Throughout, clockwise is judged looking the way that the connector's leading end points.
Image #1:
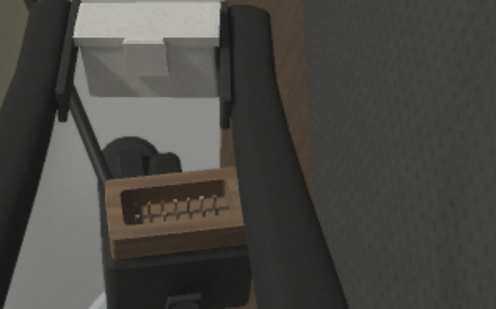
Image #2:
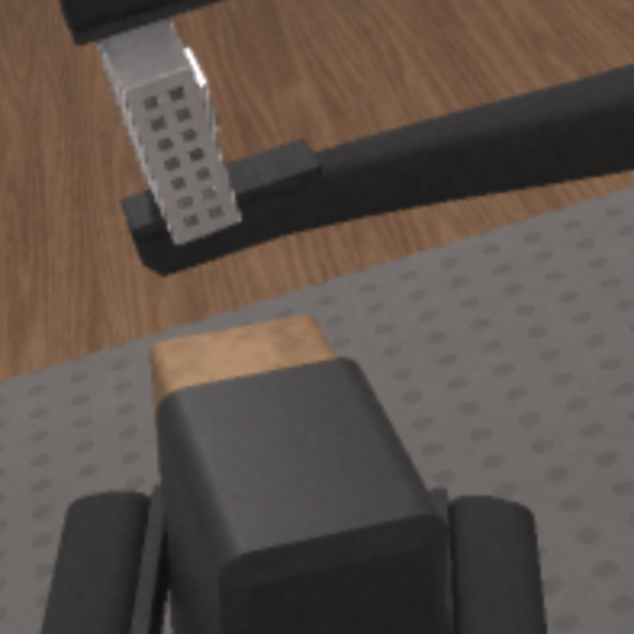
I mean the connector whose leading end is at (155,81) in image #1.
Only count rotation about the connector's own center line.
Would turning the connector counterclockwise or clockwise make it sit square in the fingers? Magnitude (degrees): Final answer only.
Counterclockwise, 3.0°
